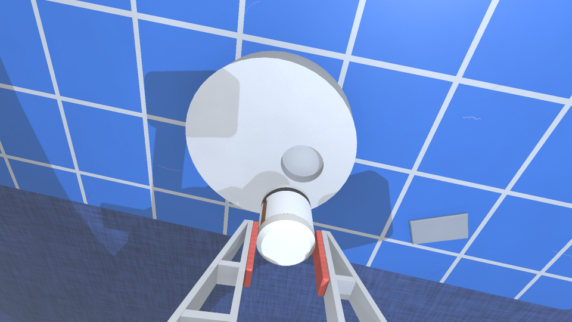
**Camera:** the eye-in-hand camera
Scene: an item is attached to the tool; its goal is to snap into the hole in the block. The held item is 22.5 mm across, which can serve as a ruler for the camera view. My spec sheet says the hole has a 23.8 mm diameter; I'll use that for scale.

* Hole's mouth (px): (301, 164)
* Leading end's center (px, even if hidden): (285, 203)
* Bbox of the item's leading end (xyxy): [266, 186, 305, 219]
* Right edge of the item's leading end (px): (305, 205)
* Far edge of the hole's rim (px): (298, 182)
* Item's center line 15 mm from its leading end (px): (285, 223)
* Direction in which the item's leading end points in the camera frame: [0.00, -0.43, 0.90]
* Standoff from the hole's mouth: 30.2 mm
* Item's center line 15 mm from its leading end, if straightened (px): (281, 225)
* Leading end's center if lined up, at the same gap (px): (296, 197)
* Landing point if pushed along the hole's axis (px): (292, 170)
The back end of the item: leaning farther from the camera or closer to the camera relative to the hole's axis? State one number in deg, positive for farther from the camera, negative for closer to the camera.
-4.6
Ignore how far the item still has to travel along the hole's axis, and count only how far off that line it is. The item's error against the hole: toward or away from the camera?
Away
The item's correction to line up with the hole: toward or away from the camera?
Toward
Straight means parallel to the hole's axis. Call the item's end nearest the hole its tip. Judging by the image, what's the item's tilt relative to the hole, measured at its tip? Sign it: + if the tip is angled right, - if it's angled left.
-6.8°
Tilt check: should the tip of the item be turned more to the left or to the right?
right
